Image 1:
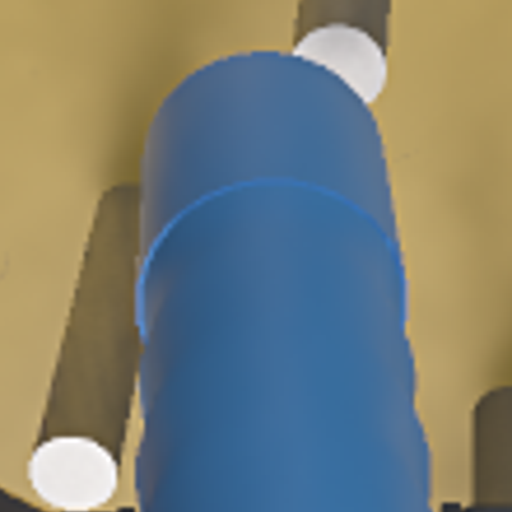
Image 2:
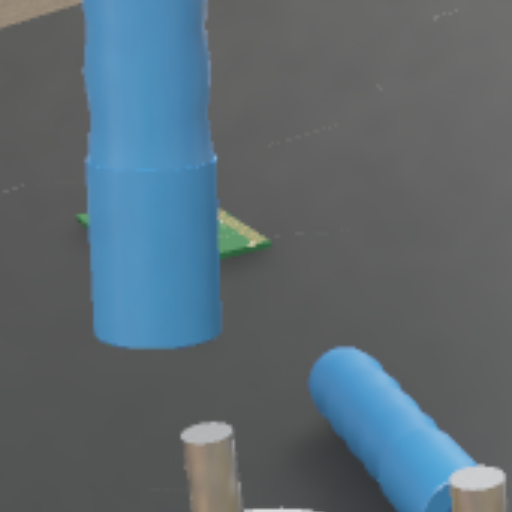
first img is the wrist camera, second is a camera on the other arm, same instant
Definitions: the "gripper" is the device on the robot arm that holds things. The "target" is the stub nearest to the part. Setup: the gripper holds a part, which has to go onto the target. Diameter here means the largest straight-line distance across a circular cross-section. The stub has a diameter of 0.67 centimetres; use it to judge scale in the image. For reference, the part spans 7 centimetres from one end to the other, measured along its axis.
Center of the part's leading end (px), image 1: (263, 164)
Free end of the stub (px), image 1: (337, 69)
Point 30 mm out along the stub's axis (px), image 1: (316, 280)
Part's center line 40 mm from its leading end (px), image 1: (281, 446)
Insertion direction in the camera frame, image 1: [0.05, -0.52, 0.85]
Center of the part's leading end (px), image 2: (158, 333)
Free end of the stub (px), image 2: (206, 432)
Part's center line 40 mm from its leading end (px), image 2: (145, 9)
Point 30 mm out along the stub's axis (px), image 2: (174, 210)
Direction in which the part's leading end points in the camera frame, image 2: [-0.02, 0.94, 0.33]
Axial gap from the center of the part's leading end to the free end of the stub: 14.3 mm
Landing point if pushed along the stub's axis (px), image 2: (173, 436)
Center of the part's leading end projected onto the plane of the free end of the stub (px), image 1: (277, 72)
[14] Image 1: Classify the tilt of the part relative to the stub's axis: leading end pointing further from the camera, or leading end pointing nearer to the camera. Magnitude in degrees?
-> Further, 6°
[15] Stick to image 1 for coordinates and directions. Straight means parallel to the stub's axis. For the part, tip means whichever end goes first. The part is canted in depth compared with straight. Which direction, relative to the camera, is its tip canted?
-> Away from the camera
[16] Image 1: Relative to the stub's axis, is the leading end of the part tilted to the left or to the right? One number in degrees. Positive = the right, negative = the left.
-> -5
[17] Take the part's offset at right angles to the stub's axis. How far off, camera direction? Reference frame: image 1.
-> 0.7 mm too far from the camera.
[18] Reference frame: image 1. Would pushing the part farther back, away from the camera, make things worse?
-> Yes
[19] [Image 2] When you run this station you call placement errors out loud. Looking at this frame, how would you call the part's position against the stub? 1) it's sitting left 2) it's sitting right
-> 1
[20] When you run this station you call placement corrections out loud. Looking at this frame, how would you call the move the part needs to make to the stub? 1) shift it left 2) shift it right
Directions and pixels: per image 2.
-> 2
